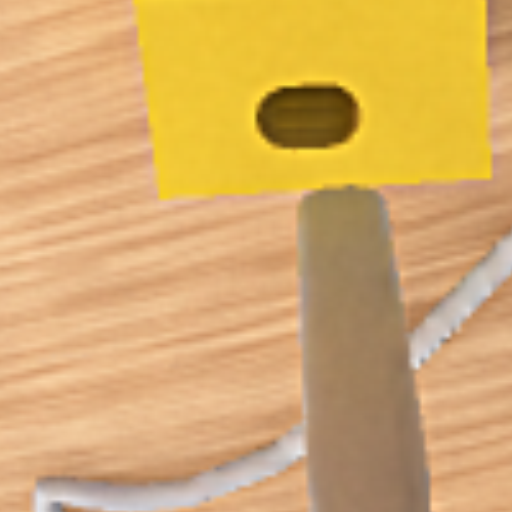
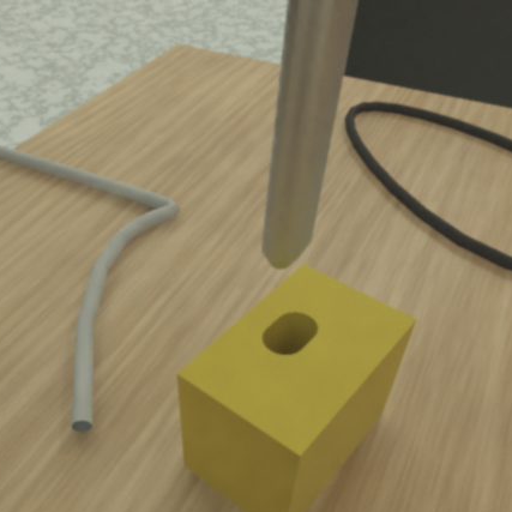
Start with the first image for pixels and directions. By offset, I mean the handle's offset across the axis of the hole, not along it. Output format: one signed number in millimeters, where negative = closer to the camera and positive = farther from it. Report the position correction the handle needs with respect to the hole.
-0.8

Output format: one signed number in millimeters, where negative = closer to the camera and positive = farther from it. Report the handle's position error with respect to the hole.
0.8

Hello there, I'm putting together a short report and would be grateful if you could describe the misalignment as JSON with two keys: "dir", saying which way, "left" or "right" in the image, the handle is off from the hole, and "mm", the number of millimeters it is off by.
{"dir": "right", "mm": 4.4}

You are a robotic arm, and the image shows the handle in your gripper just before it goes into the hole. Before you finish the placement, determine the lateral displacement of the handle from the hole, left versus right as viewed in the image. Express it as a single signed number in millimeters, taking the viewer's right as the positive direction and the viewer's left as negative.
+4.4 mm

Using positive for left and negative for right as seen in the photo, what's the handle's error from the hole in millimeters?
-4.4 mm

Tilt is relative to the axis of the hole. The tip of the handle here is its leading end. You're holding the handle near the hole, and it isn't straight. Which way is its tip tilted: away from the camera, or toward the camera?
away

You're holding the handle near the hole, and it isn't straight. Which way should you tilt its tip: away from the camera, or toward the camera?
toward

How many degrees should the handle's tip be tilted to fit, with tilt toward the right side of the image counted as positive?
2°

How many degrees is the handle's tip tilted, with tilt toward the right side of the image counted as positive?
-2°
